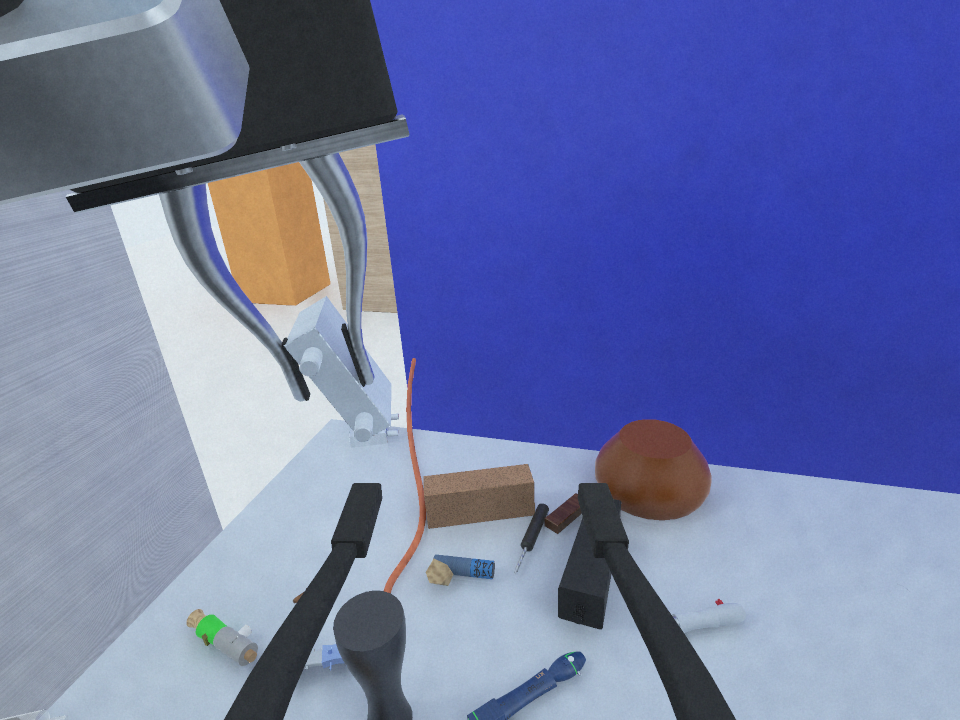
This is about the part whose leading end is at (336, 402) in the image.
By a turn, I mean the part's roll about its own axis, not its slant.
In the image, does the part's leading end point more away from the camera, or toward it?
Toward
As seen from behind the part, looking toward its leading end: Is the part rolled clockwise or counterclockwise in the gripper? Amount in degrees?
Clockwise, 17°
